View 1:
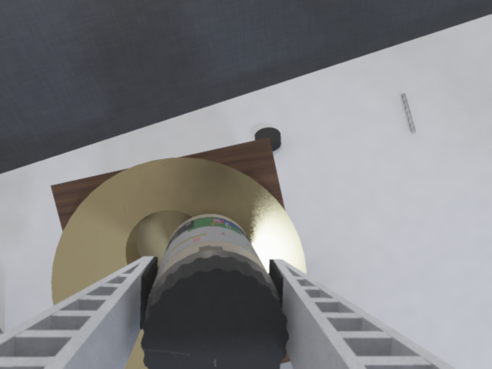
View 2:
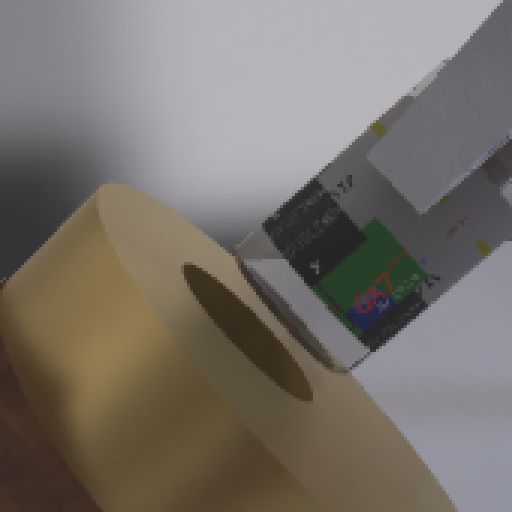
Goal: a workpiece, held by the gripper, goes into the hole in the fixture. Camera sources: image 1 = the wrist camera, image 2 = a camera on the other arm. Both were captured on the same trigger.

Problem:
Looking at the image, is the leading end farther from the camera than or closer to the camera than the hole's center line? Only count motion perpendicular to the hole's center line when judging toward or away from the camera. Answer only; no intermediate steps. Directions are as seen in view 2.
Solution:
farther
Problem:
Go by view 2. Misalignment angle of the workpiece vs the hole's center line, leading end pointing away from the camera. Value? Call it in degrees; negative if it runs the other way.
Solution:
-2
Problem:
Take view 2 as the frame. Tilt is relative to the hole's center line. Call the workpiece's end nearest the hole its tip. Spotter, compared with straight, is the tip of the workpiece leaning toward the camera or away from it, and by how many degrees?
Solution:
Toward the camera, 2°
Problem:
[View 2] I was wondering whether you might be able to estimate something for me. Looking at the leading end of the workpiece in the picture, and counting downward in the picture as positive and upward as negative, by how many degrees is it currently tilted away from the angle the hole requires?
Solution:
-2°
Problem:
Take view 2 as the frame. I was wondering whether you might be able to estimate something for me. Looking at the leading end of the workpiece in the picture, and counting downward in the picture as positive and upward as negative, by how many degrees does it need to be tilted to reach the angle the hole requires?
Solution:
+2°
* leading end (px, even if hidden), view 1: (209, 254)
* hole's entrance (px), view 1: (168, 252)
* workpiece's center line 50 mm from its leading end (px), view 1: (212, 295)
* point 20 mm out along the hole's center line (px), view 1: (162, 263)
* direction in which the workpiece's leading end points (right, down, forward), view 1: [-0.13, -0.09, 0.99]
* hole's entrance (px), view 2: (248, 331)
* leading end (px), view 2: (286, 315)
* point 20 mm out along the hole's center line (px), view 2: (313, 269)
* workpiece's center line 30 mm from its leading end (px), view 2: (382, 232)
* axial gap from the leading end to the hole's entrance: 5 mm
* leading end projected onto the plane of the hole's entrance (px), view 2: (270, 331)
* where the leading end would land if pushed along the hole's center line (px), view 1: (209, 252)
